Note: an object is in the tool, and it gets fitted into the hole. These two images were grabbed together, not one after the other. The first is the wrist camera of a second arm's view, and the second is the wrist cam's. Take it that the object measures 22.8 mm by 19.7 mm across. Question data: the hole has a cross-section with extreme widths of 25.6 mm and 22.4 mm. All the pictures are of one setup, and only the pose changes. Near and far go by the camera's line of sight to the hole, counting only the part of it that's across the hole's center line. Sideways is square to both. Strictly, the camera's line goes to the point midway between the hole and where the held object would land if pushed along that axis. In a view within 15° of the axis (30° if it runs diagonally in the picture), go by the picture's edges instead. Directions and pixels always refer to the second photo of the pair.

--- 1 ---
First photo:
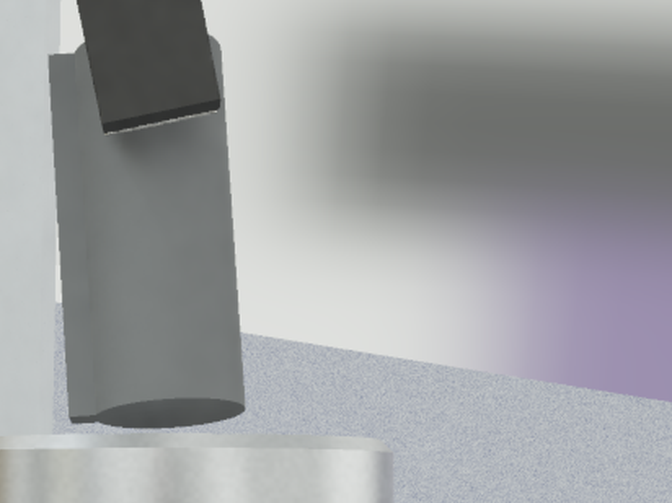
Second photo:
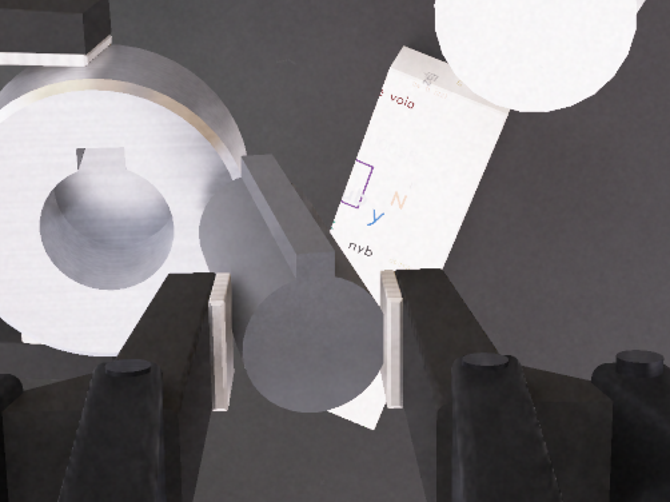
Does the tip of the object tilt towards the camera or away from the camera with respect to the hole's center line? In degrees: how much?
5° away
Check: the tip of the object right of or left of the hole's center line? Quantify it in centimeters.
2.49 cm right
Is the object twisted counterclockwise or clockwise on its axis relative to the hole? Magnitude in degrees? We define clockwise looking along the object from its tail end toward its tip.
1° clockwise
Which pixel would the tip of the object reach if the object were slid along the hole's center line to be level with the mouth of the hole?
(257, 221)
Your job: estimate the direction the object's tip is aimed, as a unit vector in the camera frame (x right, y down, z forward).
[-0.19, -0.36, 0.91]

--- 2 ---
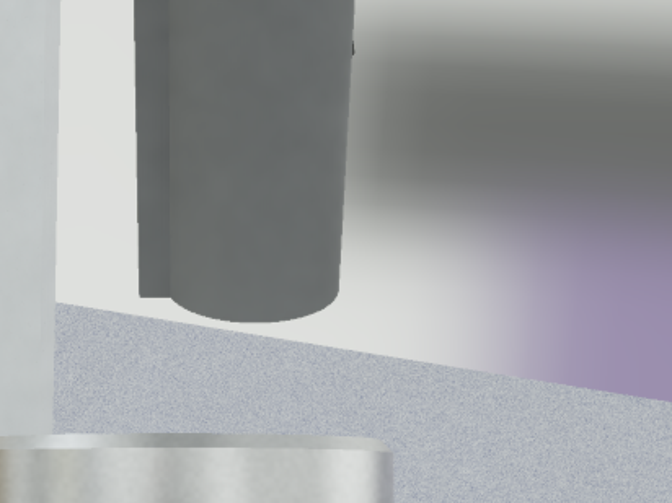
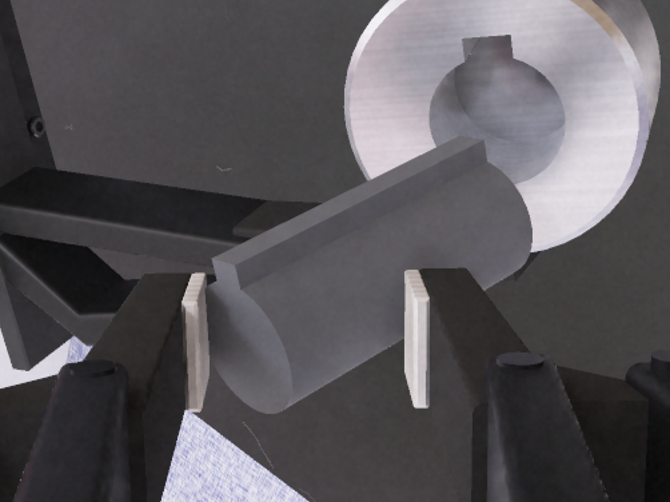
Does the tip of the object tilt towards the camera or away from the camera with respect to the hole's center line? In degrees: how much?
17° towards
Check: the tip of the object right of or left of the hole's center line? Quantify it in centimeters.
0.48 cm right
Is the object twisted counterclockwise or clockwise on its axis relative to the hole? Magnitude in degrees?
2° counterclockwise
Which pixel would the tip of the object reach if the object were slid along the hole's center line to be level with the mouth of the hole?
(504, 172)
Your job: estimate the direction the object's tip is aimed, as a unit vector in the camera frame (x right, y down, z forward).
[0.74, -0.40, 0.54]

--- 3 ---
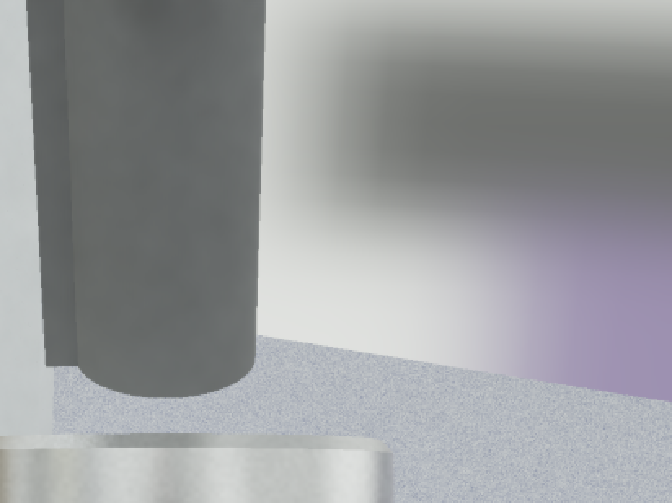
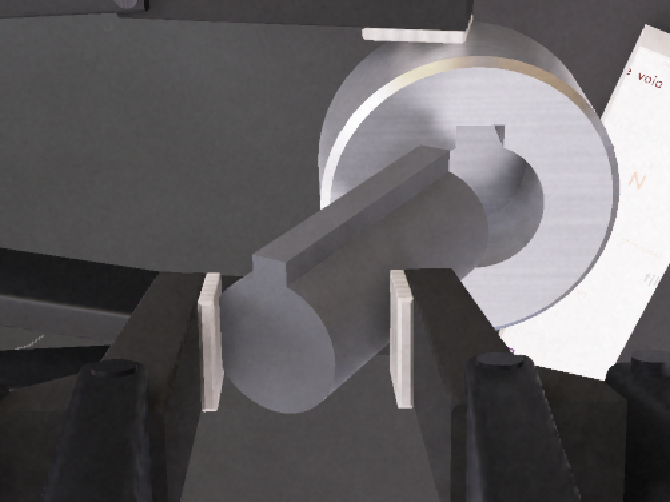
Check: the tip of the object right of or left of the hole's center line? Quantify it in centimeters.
0.77 cm left
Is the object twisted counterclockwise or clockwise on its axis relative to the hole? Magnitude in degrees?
0°
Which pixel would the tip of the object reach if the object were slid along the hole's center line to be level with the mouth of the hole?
(427, 202)
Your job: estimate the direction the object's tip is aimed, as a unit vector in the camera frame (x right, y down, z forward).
[0.52, -0.38, 0.77]
